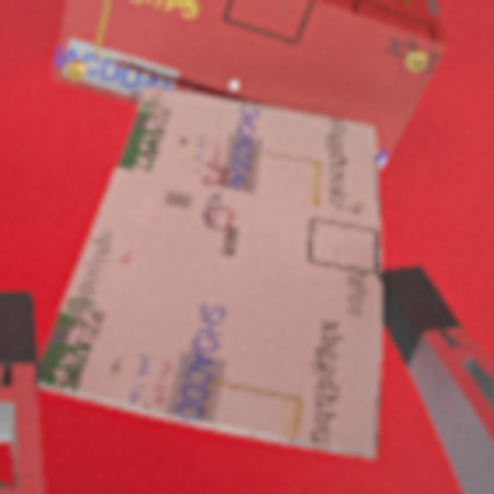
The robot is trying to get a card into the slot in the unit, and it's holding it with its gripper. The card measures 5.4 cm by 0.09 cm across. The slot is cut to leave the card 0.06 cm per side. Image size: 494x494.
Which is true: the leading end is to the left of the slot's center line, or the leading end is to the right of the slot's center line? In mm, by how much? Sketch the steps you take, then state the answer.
Leading end at (261, 107), slot at (229, 98)
Gap along the axis ≈ 4.6 mm
Pushed straight in, it lands at (262, 95)
Its miss has a component of 32.3 px to the right
Scale that way ≈ 4.22 px/mm
Offset = 32.3 / 4.22 = 7.7 mm
=> 7.7 mm right
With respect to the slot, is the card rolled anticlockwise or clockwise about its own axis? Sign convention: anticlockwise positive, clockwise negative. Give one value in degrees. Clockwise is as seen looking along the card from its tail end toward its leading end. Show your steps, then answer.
Across its leading end, its midline runs from (152, 87) to (368, 126)
Matched to the slot, that would run from (155, 72) to (363, 141)
So it's rolled about 9° anticlockwise
=> 9
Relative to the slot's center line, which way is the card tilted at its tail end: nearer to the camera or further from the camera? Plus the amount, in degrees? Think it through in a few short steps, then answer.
Leading end at (261, 107)
50 mm back along its center line: (237, 260)
If it were straight, that would be at (235, 269)
The difference has a component of 9.0 px nearer to the camera
At about 3.8 px/mm, that's 9.0 / 3.8 = 2.4 mm
Its tail end leans asin(2.4 / 50) = 3° that way, so its leading end points further from the camera
=> 3° nearer
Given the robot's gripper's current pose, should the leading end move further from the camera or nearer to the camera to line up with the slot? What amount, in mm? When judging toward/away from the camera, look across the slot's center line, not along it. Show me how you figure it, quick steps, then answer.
Leading end at (261, 107), slot at (229, 98)
Gap along the axis ≈ 4.6 mm
Pushed straight in, it lands at (262, 95)
Its miss has a component of 8.7 px nearer to the camera
Scale that way ≈ 3.51 px/mm
Offset = 8.7 / 3.51 = 2.5 mm
=> 2.5 mm further
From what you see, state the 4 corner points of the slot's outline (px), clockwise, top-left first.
(120, 60), (337, 130), (334, 136), (118, 67)
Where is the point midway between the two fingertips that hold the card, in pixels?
(213, 299)
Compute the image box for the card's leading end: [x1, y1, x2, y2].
[152, 86, 369, 128]
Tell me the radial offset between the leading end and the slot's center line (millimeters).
8.0
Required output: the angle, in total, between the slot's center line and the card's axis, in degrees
3
